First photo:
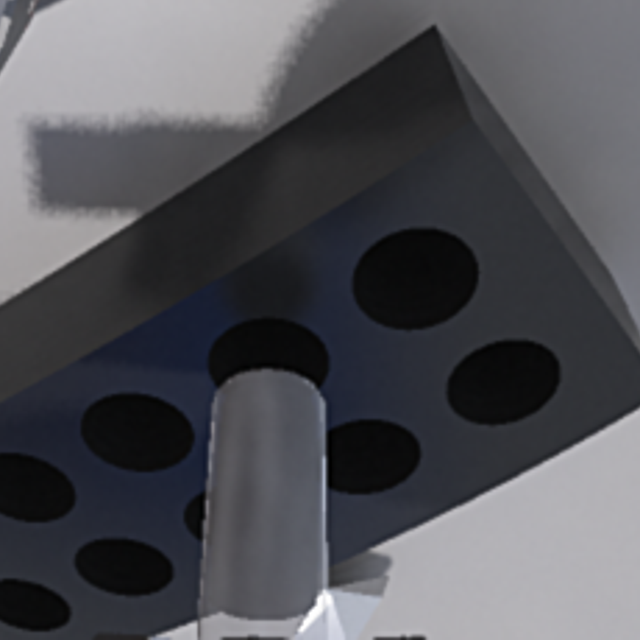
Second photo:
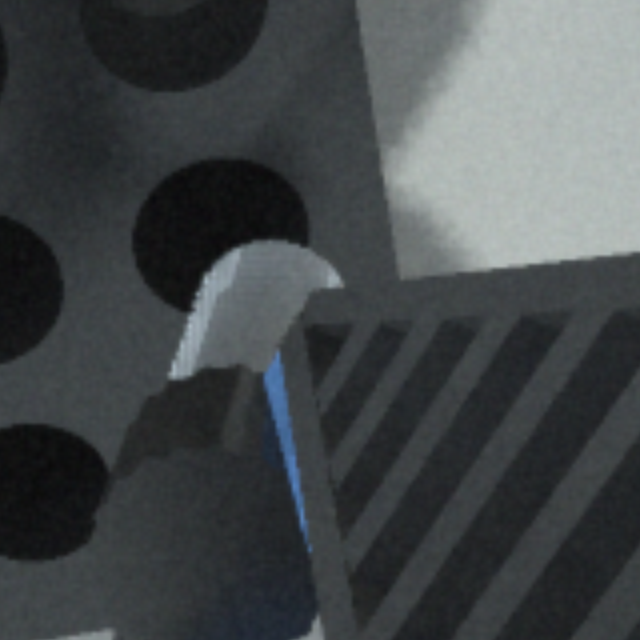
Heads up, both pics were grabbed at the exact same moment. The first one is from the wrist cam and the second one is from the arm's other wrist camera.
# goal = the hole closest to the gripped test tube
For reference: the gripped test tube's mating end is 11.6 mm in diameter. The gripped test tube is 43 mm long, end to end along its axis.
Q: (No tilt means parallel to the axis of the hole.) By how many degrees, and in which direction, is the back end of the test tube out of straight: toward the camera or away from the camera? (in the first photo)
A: 12°, away from the camera
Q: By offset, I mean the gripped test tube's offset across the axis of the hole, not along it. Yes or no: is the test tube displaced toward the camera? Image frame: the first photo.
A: Yes
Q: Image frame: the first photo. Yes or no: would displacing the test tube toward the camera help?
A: No
